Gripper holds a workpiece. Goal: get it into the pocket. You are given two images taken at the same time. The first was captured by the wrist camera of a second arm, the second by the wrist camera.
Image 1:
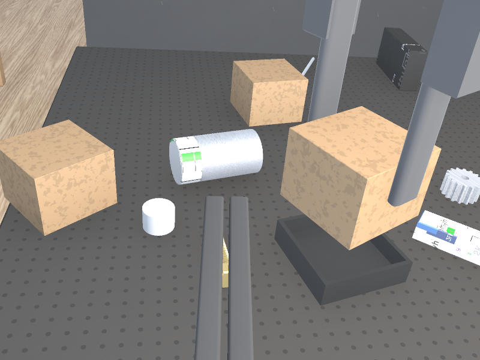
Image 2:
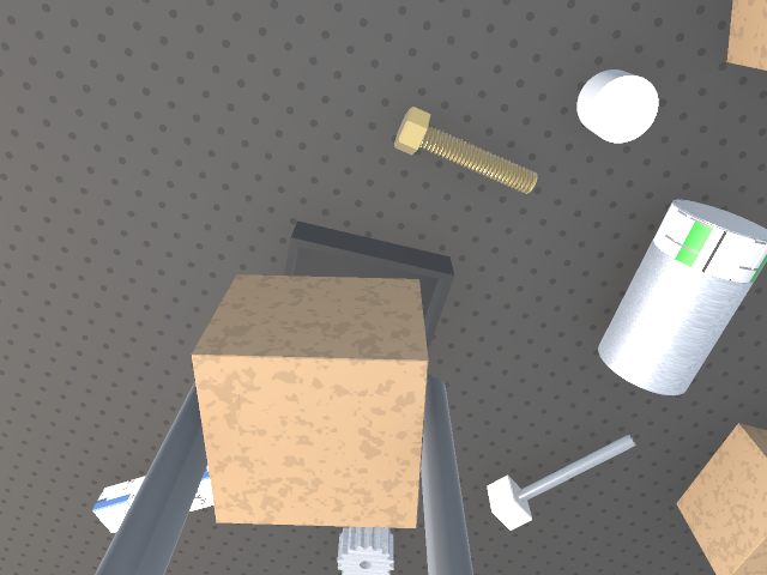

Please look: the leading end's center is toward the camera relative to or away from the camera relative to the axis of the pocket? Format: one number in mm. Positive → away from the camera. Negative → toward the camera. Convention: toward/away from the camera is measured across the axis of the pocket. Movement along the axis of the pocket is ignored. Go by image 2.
-11
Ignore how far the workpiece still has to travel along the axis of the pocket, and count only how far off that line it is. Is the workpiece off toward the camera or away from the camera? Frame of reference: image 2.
toward the camera
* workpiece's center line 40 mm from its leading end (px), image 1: [363, 140]
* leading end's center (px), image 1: [348, 205]
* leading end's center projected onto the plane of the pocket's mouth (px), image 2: [338, 298]
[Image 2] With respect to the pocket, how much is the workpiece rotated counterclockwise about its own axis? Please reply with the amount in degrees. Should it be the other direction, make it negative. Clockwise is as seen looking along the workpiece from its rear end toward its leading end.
+13
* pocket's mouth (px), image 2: [355, 326]
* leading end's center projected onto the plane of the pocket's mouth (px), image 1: [335, 252]
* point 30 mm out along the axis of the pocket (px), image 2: [350, 375]
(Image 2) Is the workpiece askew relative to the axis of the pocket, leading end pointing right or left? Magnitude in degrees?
0 deg
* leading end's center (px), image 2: [329, 353]
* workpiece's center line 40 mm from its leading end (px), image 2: [313, 445]
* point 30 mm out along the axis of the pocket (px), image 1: [353, 199]
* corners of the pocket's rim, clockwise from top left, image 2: [297, 246], [445, 280], [405, 396], [272, 368]
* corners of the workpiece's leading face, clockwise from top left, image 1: [280, 194], [347, 168], [418, 215], [349, 250]
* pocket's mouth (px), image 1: [342, 240]
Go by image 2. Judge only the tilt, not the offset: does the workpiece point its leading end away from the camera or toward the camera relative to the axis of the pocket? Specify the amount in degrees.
away, 1 deg
